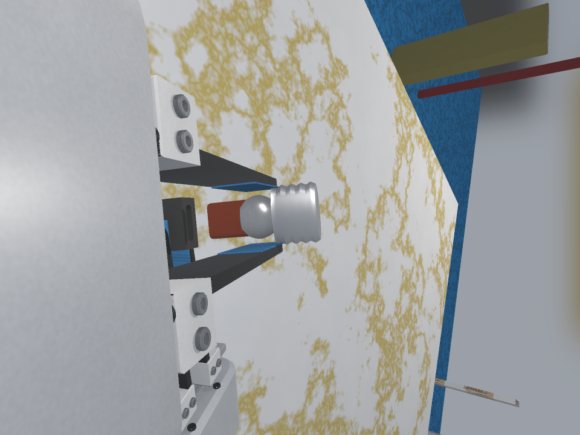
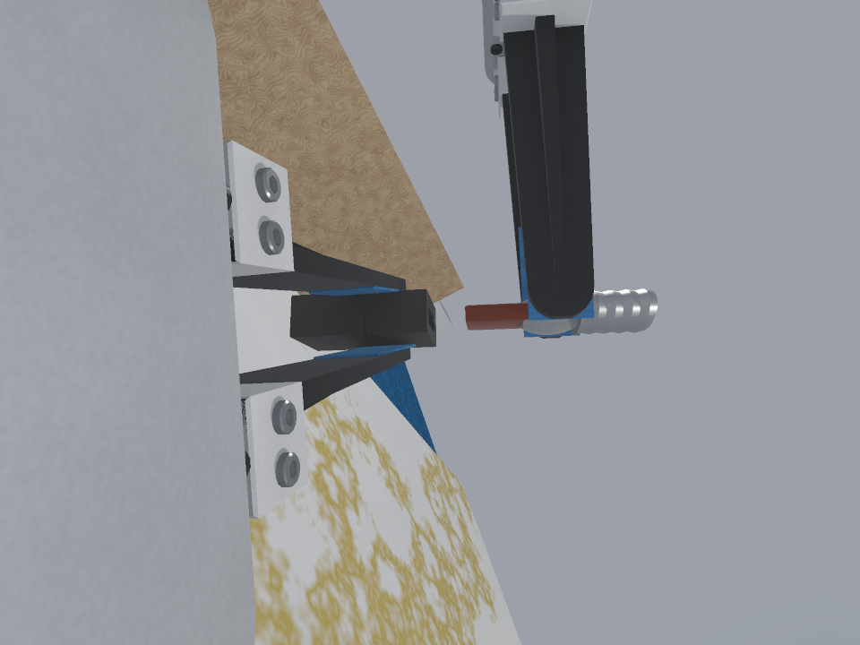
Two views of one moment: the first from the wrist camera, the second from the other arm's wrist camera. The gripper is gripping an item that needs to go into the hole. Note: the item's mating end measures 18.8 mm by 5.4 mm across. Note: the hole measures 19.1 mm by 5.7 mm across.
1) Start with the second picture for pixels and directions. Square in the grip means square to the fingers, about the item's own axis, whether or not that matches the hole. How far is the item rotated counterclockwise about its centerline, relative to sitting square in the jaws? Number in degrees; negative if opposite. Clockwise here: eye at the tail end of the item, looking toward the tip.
0
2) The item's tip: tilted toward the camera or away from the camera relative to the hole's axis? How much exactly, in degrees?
0 degrees
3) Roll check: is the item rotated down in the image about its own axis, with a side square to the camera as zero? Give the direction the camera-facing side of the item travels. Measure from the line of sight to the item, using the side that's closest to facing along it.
no
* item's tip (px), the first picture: (210, 221)
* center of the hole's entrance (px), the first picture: (190, 223)
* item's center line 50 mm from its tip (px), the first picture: (304, 212)
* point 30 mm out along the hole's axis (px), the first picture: (243, 218)
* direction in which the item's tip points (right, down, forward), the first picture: [-0.97, 0.08, 0.23]
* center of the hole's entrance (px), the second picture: (431, 319)
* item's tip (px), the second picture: (466, 318)
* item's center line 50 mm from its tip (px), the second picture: (622, 311)
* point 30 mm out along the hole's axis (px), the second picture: (522, 316)
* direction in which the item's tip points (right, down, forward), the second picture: [-0.99, 0.04, 0.11]
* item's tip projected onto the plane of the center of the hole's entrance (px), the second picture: (431, 319)
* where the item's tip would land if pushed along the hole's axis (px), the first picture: (190, 223)
